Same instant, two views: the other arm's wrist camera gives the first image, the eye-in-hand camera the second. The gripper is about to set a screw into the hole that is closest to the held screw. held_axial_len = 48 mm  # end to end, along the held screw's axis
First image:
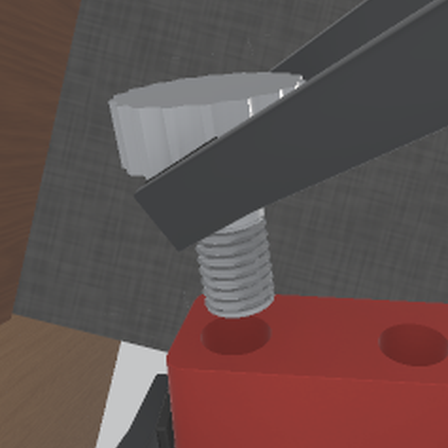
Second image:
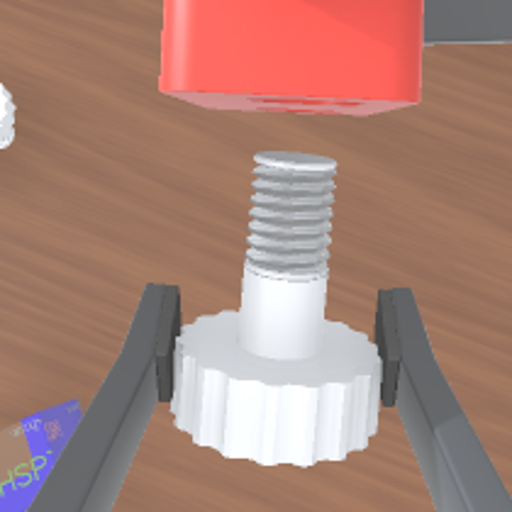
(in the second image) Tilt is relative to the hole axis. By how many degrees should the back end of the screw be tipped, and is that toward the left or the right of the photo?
3°, toward the right.
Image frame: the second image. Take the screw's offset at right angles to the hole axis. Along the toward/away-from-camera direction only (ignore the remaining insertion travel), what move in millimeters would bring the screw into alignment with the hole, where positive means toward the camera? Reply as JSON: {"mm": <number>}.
{"mm": -1}
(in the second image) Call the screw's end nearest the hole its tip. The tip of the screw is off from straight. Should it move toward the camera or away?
away
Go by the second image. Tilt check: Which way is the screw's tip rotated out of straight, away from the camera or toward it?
The tip is rotated 6° toward the camera.
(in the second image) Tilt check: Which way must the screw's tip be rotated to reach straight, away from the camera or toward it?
The tip must be rotated 6° away from the camera.
